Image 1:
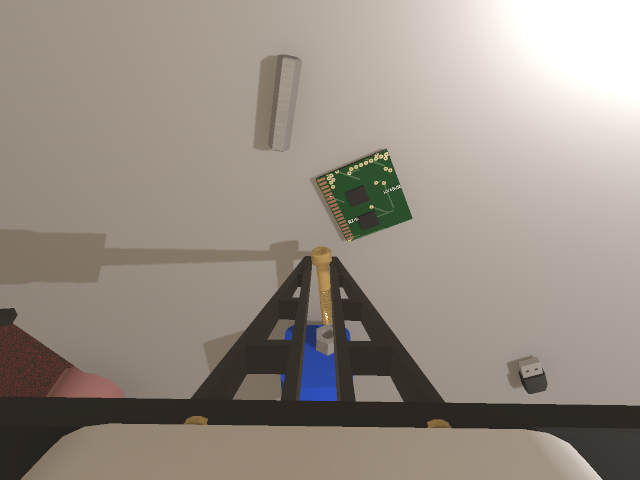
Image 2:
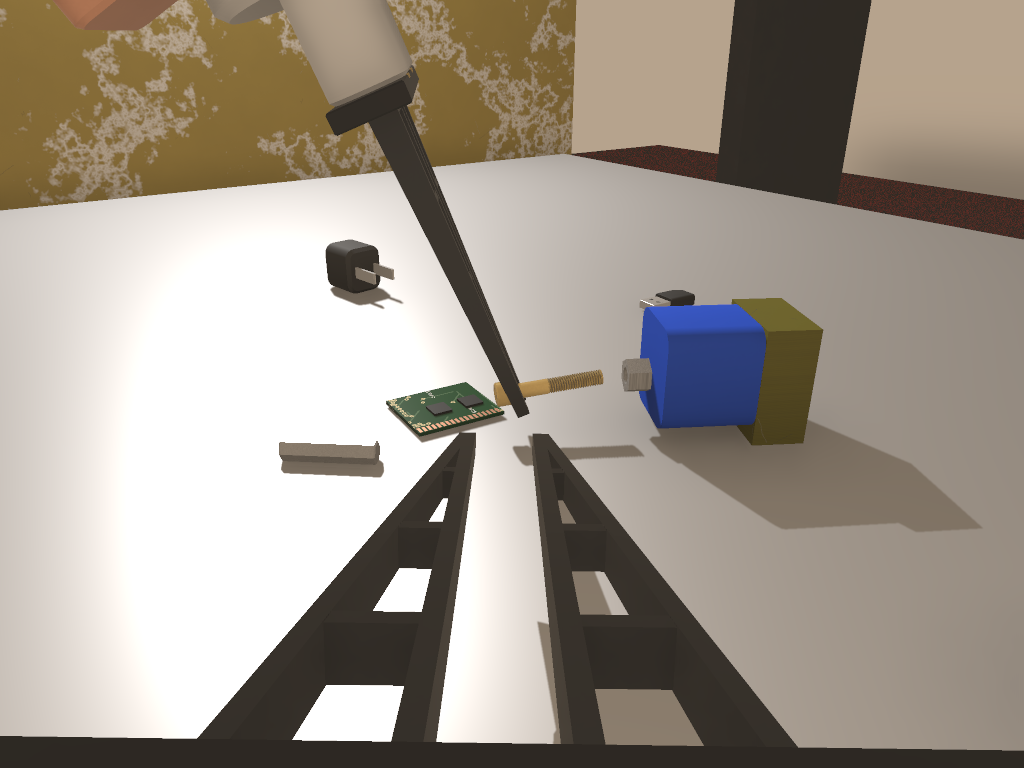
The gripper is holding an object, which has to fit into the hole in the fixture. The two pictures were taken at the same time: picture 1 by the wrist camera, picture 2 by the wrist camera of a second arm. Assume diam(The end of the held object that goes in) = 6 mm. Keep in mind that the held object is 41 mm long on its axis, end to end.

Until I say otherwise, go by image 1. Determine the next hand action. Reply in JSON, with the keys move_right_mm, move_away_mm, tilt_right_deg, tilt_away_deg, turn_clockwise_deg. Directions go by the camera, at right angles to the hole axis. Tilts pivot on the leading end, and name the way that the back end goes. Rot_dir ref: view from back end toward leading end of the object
{"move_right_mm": 0.1, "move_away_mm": -0.1, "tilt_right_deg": 6, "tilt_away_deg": -5, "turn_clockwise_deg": 0}
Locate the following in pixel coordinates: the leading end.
[328, 321]
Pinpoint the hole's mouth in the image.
[327, 333]
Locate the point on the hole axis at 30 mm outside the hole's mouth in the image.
[329, 290]
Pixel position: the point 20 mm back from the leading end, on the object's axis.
[324, 289]
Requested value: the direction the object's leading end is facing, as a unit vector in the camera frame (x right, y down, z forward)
[0.08, 0.88, 0.47]
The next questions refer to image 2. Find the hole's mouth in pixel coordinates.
[625, 375]
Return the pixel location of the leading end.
[601, 376]
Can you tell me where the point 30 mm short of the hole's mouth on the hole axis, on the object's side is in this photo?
[548, 378]
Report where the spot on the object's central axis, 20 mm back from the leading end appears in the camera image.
[550, 385]
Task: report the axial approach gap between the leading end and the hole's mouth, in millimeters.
9
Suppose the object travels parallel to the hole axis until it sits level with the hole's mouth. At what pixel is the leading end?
[625, 375]
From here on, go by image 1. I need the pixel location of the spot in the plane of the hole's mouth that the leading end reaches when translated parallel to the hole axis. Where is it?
[327, 333]
